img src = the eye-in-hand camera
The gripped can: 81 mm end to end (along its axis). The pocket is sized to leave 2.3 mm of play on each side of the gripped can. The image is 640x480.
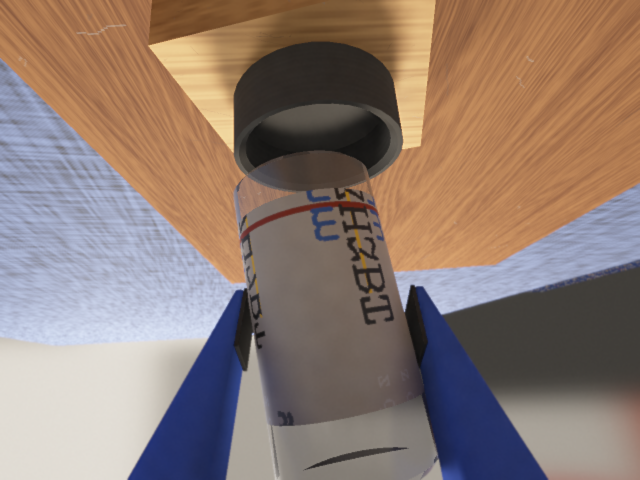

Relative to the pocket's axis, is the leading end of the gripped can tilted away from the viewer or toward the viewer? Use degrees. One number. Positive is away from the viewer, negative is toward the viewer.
-2.2
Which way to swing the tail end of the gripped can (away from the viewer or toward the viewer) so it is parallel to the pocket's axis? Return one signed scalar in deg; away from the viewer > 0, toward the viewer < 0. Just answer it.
-2.2
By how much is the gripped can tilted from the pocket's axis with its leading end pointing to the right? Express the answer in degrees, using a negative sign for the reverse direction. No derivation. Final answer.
-7.0
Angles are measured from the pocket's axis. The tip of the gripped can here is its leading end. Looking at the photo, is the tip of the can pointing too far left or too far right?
It's pointing too far left.
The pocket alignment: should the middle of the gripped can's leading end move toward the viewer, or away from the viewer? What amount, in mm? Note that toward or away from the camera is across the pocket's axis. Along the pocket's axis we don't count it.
0.7 mm away
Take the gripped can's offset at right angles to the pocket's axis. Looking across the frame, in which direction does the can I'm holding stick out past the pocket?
To the left.
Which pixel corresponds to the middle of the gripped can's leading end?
[300, 183]
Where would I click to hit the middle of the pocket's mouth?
[318, 156]
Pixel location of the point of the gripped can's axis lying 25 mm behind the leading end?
[315, 259]
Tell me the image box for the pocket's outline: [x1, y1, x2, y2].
[245, 109, 391, 188]
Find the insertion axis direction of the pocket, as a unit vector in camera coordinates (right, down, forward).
[-0.07, -0.95, 0.31]
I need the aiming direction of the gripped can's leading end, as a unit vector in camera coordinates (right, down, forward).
[-0.19, -0.94, 0.27]
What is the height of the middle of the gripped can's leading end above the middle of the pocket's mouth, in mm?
9.6
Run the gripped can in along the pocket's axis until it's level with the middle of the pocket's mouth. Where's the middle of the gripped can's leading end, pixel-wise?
[298, 156]
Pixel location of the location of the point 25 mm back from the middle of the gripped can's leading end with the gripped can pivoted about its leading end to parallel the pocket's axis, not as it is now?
[305, 260]
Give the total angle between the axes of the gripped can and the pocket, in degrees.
7.3
